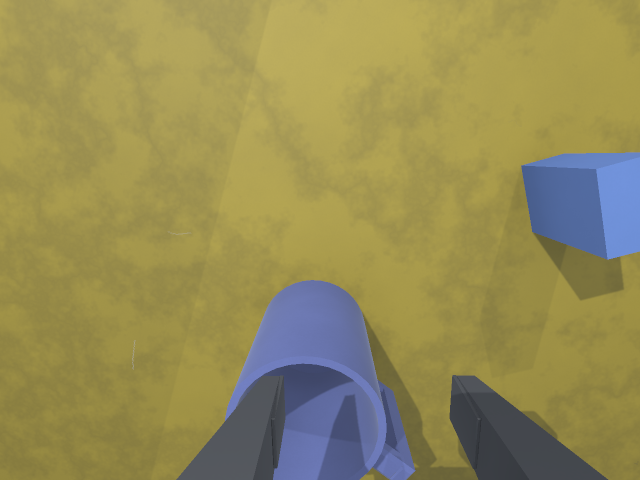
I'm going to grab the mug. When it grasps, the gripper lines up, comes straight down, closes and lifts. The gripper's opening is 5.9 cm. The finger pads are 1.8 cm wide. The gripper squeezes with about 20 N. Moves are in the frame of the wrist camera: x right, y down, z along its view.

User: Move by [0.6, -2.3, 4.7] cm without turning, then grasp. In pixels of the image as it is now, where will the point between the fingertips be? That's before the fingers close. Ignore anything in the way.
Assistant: [367, 308]

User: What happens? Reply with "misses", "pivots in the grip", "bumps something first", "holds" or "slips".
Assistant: bumps something first

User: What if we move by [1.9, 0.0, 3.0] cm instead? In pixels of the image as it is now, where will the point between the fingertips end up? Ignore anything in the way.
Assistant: [402, 367]

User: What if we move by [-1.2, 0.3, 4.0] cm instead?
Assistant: [331, 367]

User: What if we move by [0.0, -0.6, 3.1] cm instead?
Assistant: [358, 353]

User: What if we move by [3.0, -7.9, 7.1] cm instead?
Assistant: [405, 197]

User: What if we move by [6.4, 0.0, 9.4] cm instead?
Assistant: [452, 331]

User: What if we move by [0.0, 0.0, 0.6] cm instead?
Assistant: [365, 389]

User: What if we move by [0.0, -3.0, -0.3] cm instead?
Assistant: [368, 313]

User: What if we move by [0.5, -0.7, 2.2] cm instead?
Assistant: [372, 358]
